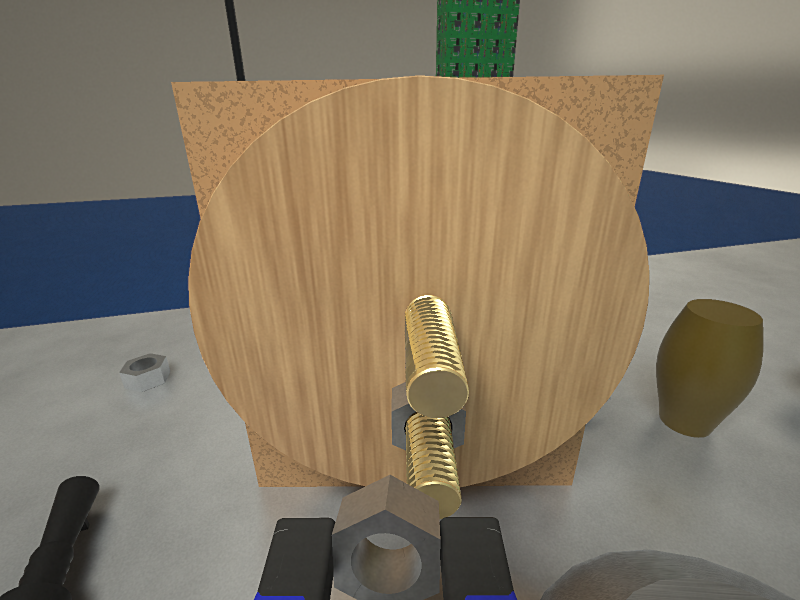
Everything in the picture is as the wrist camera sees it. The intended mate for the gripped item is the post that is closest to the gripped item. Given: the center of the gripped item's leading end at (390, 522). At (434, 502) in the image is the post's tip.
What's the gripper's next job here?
Tilt the gripped item's rear end 3 degrees right and 13 degrees to the far side, pivoting on its leading end. Shift the gripped item 9 mm right. Then push it straight on.
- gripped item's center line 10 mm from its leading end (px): (386, 563)
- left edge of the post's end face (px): (407, 502)
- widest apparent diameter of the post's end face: 54 px
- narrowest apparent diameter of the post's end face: 38 px
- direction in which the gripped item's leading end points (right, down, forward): [0.06, -0.20, 0.98]
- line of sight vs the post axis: 51 degrees
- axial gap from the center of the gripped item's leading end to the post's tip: 5 mm
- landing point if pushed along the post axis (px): (391, 503)
